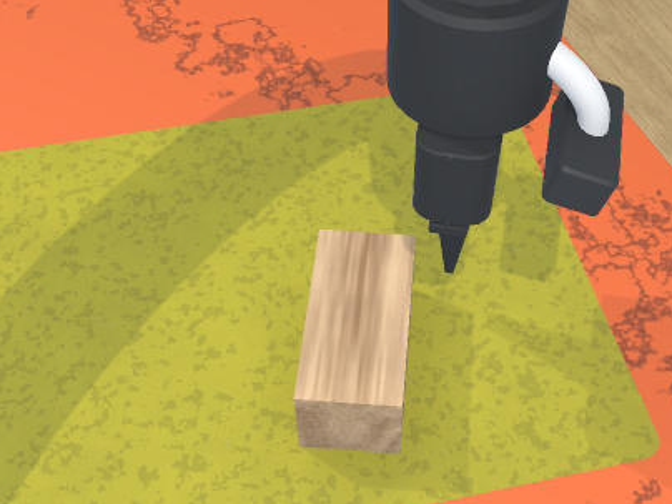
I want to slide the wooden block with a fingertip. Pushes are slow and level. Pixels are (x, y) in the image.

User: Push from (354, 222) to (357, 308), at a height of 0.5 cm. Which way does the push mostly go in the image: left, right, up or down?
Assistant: down

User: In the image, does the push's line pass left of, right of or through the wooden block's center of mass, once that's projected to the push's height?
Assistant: Through it

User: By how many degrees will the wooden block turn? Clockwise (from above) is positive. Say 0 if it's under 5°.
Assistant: 0
